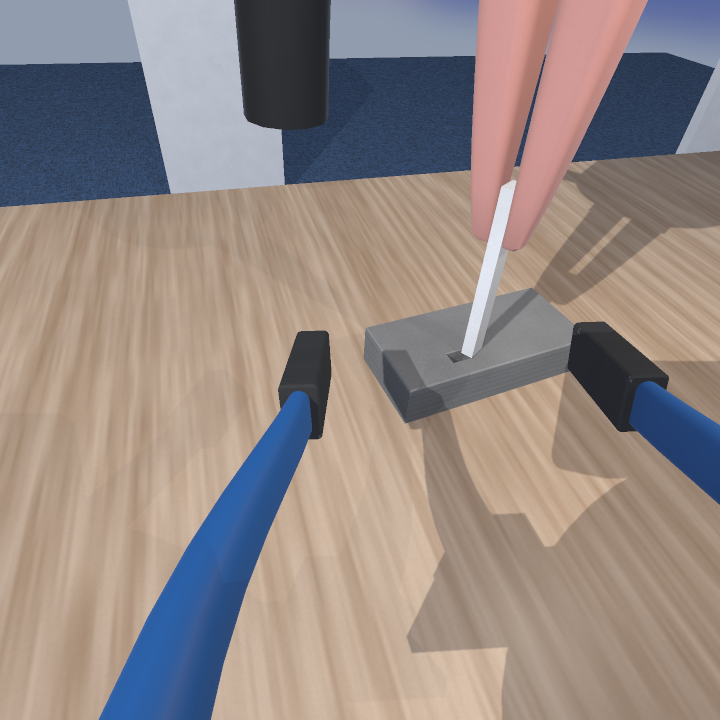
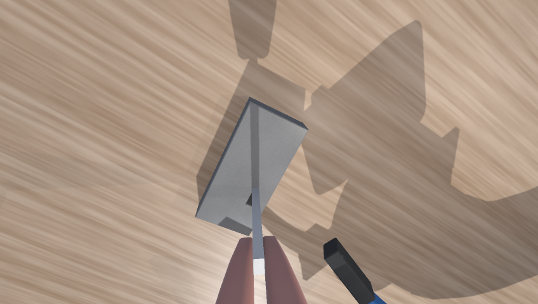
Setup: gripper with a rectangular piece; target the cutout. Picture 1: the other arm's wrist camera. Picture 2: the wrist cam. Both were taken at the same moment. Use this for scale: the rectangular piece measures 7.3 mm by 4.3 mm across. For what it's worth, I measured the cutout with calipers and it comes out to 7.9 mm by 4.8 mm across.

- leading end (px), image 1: (471,350)
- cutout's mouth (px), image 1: (459,355)
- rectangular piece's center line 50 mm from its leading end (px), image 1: (505,218)
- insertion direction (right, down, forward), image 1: [-0.04, 0.73, 0.68]
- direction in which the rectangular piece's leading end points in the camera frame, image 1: [-0.05, 0.76, 0.65]
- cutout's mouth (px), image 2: (252,200)
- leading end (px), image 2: (255,193)
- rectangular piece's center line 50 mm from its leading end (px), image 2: (258,249)
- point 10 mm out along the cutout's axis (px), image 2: (252,209)
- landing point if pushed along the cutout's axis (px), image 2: (255,192)
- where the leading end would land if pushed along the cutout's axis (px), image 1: (471,351)
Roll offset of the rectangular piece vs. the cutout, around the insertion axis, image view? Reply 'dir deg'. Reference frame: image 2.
ccw 28
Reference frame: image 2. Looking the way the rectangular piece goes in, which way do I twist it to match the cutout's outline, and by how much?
Clockwise, 28°
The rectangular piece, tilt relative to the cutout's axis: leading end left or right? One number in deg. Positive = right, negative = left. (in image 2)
1
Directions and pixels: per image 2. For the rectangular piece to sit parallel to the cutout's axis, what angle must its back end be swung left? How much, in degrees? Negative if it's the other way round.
-1
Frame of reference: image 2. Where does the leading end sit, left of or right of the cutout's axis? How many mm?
right, 2 mm
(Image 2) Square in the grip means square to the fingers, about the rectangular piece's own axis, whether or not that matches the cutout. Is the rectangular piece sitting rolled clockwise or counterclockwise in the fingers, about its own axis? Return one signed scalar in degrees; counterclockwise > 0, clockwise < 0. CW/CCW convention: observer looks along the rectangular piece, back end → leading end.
0
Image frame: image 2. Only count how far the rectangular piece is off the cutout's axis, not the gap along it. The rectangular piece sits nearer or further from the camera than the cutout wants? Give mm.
Nearer, 5 mm.
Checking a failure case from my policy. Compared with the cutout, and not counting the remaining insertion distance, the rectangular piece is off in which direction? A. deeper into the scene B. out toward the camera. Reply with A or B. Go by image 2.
B
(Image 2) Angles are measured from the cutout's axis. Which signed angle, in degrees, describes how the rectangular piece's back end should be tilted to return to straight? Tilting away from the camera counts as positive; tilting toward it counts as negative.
+2°
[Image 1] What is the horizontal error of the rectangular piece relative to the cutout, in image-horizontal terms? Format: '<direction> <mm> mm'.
right 4 mm
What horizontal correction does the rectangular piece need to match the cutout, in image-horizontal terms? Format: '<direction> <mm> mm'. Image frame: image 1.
left 4 mm
